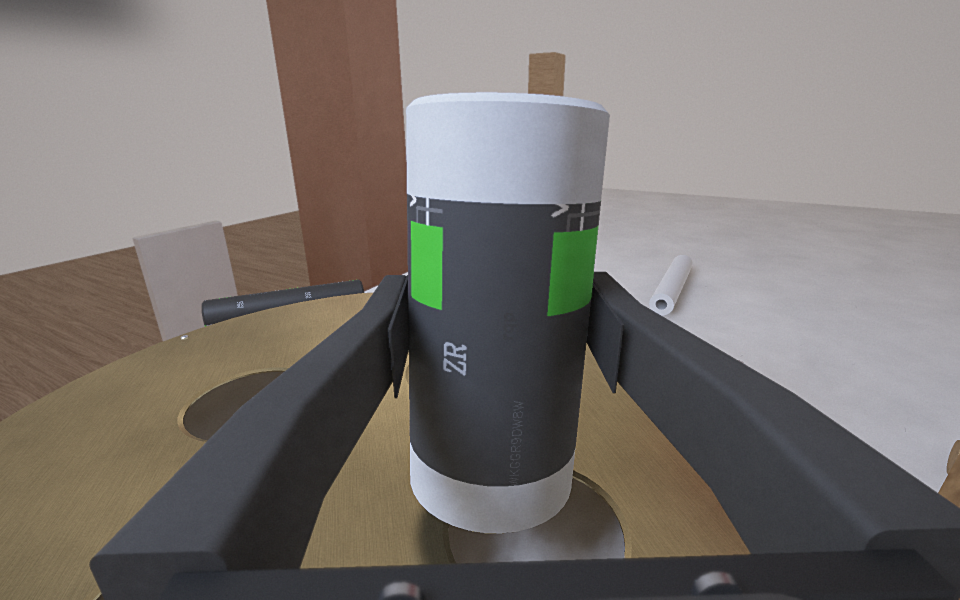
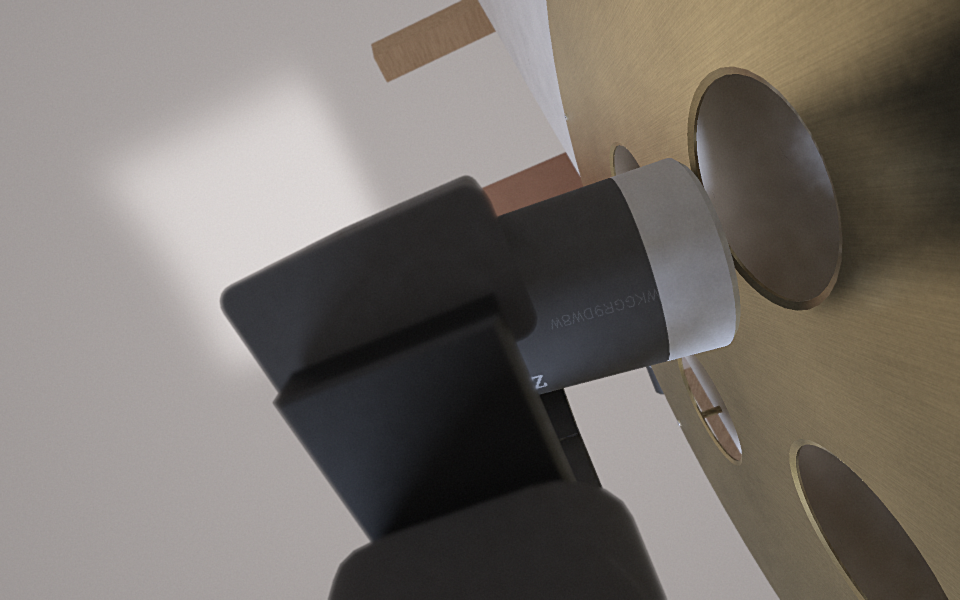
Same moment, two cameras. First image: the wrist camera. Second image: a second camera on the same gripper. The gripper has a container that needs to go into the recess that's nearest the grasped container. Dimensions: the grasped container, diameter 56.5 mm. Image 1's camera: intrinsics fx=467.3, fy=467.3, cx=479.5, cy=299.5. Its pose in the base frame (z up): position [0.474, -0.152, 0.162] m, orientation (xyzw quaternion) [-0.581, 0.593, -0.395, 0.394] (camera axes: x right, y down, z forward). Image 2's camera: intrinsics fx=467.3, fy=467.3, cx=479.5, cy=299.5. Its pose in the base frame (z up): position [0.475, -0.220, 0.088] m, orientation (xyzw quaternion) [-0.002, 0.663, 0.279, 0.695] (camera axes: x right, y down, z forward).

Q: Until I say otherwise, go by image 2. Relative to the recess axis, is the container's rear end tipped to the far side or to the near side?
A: far side
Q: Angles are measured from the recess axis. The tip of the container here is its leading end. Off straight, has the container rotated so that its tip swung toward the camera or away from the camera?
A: Toward the camera
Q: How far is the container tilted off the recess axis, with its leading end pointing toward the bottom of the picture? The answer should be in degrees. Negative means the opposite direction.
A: 5
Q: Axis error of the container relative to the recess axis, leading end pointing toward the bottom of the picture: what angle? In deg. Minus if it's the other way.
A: 5
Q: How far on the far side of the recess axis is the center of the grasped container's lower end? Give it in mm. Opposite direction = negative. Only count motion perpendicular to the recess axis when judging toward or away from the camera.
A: 16.1
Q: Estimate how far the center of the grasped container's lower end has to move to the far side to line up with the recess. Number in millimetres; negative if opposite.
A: -16.1
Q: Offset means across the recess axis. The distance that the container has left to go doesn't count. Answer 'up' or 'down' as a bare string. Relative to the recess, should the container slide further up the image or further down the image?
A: up
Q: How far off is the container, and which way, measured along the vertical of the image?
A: 9.2 mm toward the bottom
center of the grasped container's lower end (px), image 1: [490, 477]
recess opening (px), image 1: [535, 525]
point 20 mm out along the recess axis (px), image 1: [537, 479]
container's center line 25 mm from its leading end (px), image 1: [493, 415]
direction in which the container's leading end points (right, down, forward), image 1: [-0.03, 0.96, 0.28]
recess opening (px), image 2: [748, 194]
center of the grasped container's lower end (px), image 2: [698, 250]
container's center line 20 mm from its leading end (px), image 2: [630, 271]
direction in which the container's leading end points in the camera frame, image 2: [0.94, -0.29, -0.20]
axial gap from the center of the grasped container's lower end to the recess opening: 11.0 mm
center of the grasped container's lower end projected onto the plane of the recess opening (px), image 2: [736, 236]
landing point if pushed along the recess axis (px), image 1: [490, 501]
